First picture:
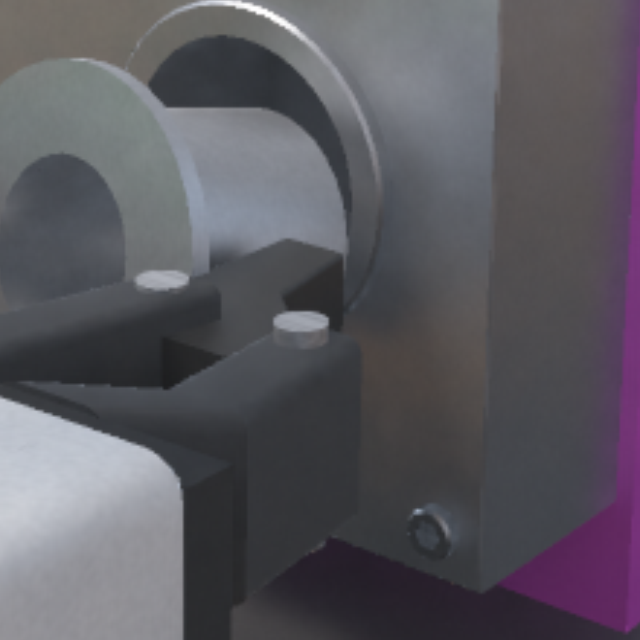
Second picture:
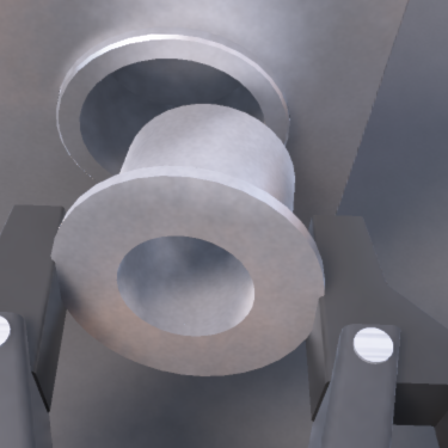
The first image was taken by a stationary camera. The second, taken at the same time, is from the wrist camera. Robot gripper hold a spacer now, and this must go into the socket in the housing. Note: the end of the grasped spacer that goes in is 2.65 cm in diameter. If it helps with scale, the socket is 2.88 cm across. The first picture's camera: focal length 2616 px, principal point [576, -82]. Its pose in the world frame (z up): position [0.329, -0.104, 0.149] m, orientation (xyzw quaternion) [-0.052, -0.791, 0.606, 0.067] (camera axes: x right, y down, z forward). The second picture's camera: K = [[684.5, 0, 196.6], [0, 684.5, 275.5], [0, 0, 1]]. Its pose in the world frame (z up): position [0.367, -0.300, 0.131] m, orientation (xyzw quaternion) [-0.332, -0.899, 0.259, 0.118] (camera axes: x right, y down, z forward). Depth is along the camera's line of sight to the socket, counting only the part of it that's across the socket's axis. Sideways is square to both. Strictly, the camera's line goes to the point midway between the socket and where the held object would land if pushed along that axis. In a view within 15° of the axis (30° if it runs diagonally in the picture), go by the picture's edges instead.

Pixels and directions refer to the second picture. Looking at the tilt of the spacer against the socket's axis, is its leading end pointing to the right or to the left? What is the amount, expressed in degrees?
7 deg right
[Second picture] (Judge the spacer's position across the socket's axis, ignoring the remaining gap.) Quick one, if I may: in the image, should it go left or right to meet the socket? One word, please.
left
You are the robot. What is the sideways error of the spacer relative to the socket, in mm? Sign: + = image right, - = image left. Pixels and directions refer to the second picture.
+6.0 mm
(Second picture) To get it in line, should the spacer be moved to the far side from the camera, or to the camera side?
To the camera side, 4.2 mm.
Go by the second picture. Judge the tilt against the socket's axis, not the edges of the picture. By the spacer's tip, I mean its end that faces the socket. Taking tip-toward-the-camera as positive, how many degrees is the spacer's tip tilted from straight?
-13 degrees
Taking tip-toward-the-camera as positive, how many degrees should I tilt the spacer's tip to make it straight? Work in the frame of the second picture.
13 degrees
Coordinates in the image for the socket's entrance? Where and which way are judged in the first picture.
[240, 172]
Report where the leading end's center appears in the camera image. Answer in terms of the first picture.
[250, 240]
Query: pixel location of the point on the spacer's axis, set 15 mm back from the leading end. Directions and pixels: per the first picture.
[137, 247]
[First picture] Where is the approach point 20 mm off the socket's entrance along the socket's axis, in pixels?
[104, 228]
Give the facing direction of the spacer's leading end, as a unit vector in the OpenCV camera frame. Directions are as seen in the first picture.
[0.63, 0.05, 0.78]
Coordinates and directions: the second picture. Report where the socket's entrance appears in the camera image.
[172, 133]
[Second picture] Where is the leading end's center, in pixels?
[209, 180]
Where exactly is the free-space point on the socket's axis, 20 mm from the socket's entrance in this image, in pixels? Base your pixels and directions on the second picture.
[165, 237]
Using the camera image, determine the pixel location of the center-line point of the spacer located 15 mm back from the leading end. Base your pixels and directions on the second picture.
[195, 242]
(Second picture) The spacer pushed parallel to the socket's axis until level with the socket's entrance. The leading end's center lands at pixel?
[210, 154]
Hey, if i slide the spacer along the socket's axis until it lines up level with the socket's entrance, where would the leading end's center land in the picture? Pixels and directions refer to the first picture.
[286, 224]
